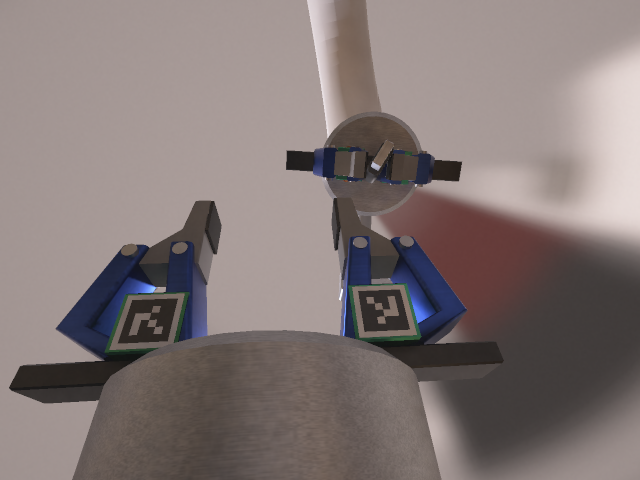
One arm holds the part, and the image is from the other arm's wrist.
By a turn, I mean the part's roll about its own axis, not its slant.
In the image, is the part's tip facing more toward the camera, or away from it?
toward
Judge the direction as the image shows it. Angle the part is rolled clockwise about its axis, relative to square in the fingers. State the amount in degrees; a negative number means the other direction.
27
